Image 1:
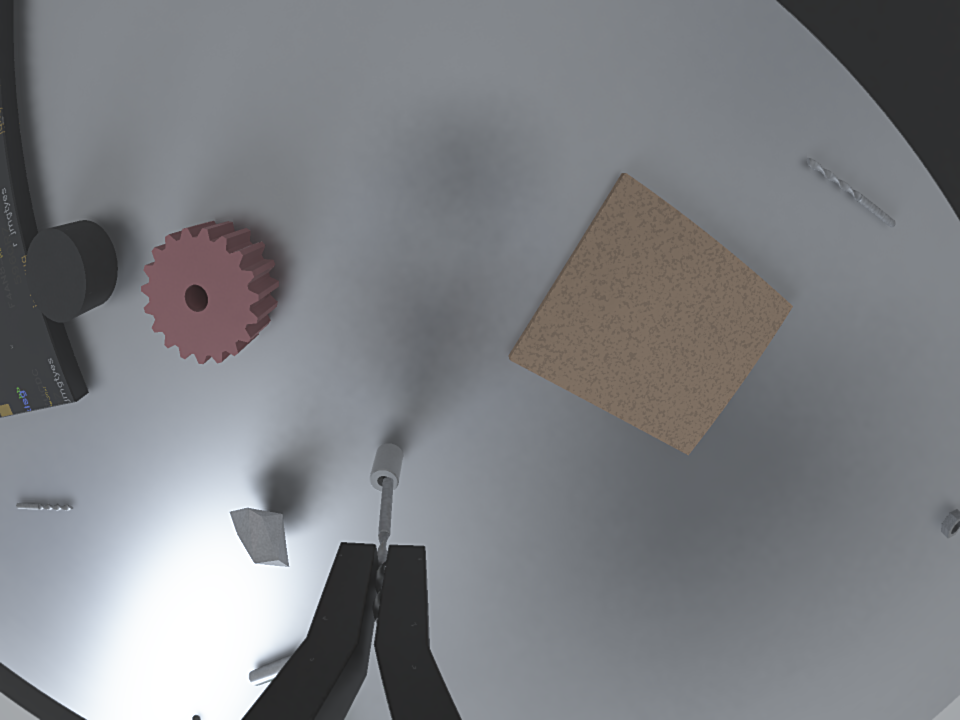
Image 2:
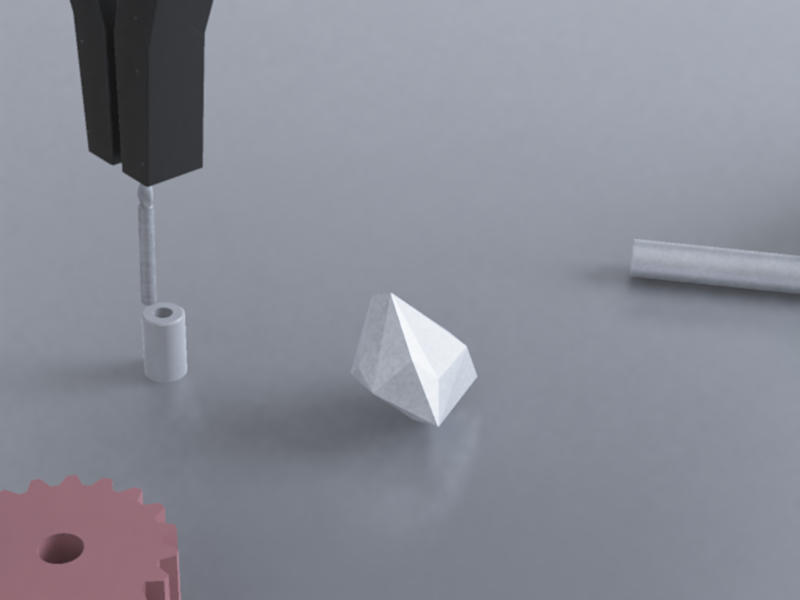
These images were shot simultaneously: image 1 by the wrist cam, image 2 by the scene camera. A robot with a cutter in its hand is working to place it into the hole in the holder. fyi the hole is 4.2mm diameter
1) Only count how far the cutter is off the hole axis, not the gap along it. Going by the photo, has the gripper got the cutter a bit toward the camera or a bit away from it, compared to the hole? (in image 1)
A bit toward the camera, 2.6 mm.
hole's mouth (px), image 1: (383, 481)
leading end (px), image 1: (388, 480)
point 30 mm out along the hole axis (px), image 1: (369, 548)
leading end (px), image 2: (148, 302)
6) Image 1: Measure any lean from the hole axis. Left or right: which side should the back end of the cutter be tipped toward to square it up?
Left
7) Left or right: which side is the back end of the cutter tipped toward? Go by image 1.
Right
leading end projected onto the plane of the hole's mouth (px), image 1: (389, 475)
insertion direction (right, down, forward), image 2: [-0.04, 0.85, 0.53]
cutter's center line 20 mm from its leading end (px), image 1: (384, 527)
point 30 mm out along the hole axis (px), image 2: (156, 188)
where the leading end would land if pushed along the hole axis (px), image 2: (149, 312)
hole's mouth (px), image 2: (162, 312)
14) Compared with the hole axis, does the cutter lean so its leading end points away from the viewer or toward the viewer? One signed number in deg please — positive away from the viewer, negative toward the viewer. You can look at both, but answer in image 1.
-3
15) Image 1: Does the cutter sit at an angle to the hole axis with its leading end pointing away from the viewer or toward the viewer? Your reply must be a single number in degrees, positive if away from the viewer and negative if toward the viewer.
-3
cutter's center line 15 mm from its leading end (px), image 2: (146, 238)
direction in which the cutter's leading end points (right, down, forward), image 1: [-0.10, -0.43, 0.90]
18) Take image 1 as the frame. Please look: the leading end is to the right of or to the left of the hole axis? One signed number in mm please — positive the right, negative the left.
1.3
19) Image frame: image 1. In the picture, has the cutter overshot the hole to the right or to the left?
It has overshot to the right.
